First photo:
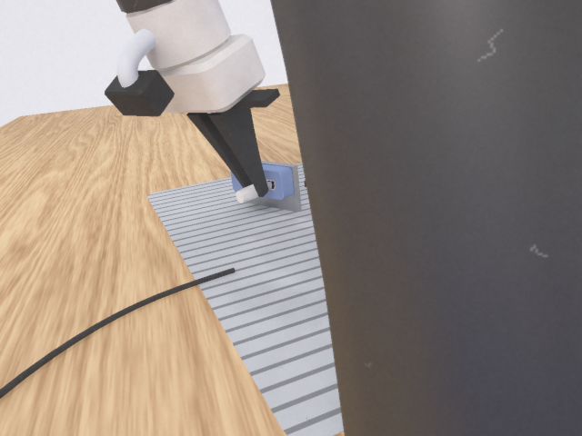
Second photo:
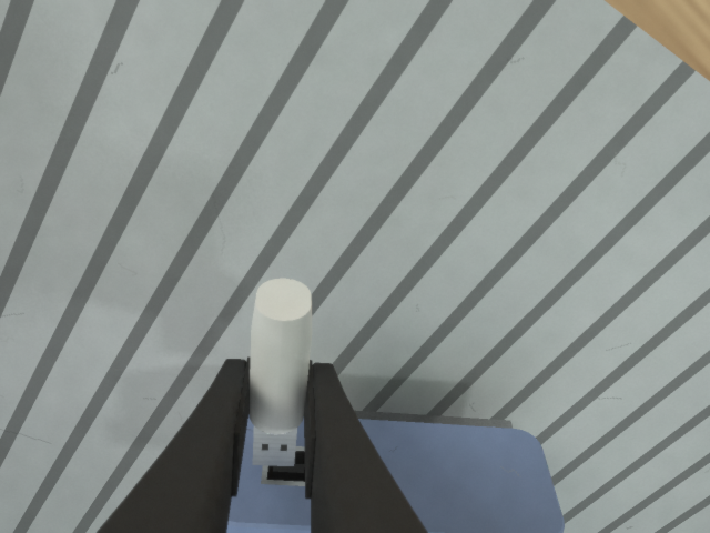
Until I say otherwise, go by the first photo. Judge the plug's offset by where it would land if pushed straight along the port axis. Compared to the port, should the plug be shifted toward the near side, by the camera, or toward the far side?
Toward the far side, 3.6 mm.

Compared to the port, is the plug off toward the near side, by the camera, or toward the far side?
Toward the near side, 3.6 mm.
